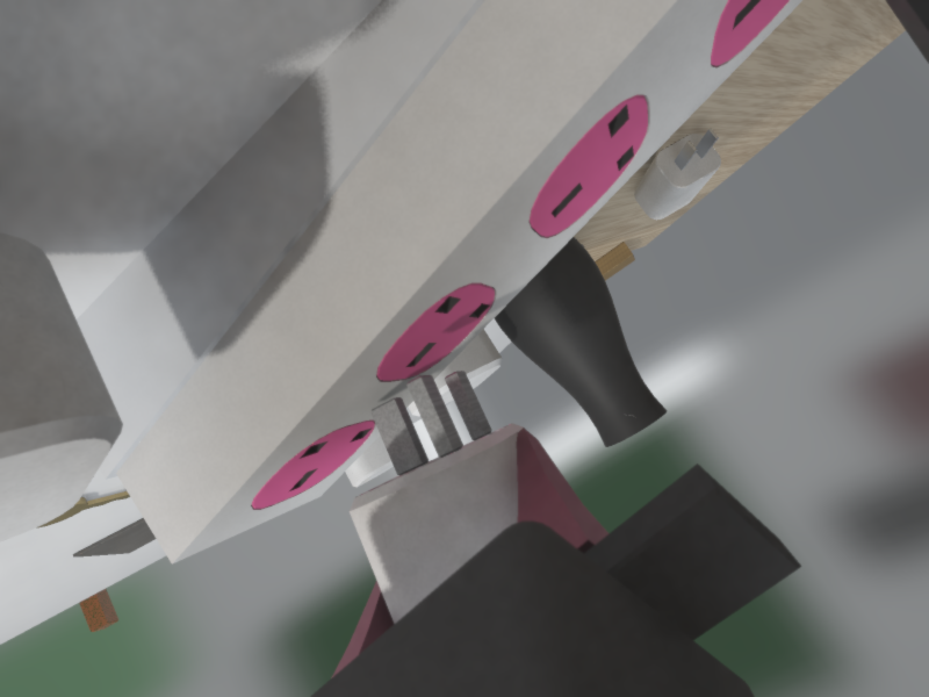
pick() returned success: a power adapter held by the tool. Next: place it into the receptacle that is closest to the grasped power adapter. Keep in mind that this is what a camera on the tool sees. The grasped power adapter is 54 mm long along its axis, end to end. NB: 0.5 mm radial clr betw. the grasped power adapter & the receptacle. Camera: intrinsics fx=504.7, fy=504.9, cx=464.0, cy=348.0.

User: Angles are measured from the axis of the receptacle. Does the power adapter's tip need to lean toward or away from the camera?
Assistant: It needs to lean away from the camera.

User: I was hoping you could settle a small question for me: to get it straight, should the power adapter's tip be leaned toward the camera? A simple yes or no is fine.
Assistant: No

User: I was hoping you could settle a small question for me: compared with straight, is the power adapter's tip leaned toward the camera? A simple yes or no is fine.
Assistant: Yes

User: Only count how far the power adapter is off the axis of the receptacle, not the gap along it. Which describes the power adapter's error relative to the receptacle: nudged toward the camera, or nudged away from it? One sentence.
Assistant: It's nudged away from the camera.

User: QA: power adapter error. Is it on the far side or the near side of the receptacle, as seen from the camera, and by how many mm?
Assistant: Far side, 6 mm

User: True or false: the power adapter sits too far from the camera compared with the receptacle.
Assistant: True

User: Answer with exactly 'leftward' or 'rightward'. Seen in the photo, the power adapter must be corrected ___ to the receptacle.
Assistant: rightward

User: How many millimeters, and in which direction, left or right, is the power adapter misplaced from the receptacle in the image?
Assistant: 16 mm, left

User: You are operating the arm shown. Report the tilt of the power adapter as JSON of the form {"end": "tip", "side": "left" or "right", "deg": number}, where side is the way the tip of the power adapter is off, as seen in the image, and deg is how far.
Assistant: {"end": "tip", "side": "right", "deg": 16}

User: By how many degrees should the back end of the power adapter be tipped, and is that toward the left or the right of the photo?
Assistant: 16°, toward the right.
